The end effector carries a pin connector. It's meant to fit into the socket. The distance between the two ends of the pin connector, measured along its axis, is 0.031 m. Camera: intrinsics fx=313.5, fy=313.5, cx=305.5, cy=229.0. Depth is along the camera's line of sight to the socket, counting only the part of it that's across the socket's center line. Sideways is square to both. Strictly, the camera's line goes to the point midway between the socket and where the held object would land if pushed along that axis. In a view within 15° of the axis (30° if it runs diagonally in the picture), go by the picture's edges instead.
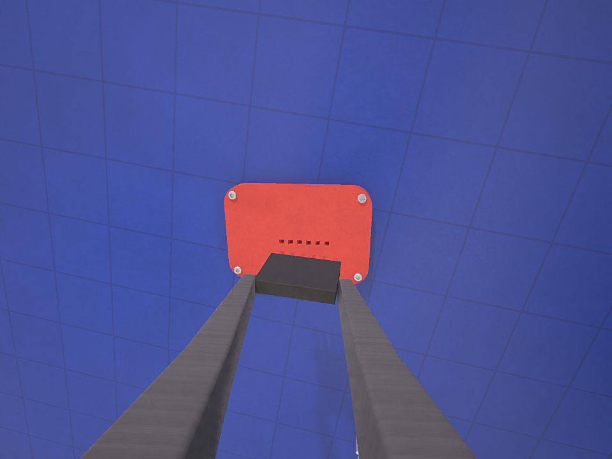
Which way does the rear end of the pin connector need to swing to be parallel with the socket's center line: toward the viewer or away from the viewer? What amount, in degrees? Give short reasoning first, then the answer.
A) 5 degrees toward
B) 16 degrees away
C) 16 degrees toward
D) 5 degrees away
Leading end at (308, 255)
30 mm back along its center line: (294, 290)
If it were straight, that would be at (297, 285)
The difference has a component of 6.3 px away from the viewer
At about 2.34 px/mm, that's 6.3 / 2.34 = 2.7 mm
Its rear end leans asin(2.7 / 30) = 5° that way, so its leading end points toward the viewer
Answer: A
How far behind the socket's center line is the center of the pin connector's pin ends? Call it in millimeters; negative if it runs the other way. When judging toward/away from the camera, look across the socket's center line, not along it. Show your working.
Leading end at (308, 255), socket at (304, 242)
Gap along the axis ≈ 28.3 mm
Pushed straight in, it lands at (315, 236)
Its miss has a component of 9.8 px toward the viewer
Scale that way ≈ 1.69 px/mm
Offset = 9.8 / 1.69 = 5.8 mm
Answer: -5.8
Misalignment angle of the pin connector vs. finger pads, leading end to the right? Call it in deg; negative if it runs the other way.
10
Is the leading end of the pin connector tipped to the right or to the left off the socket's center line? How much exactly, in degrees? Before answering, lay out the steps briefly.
Leading end at (308, 255)
30 mm back along its center line: (294, 290)
If it were straight, that would be at (297, 285)
The difference has a component of 1.0 px to the left
At about 2.64 px/mm, that's 1.0 / 2.64 = 0.4 mm
Its rear end leans asin(0.4 / 30) = 1° that way, so its leading end points to the right
Answer: Right, 1 degree
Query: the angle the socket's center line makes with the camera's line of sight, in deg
21 degrees
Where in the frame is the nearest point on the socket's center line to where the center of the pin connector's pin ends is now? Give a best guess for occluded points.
(295, 262)
